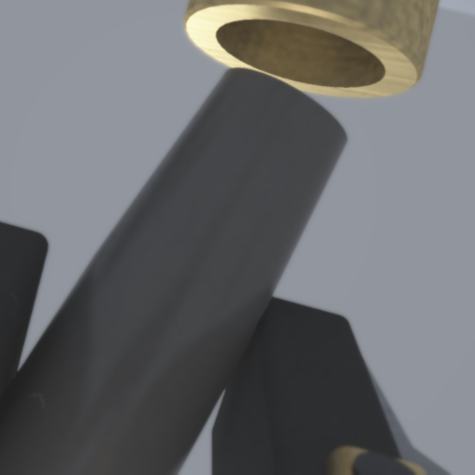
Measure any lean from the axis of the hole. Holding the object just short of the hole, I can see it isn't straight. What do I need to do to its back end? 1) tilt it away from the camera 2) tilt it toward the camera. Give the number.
1
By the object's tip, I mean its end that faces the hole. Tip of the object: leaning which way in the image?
Right
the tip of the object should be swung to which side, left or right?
left
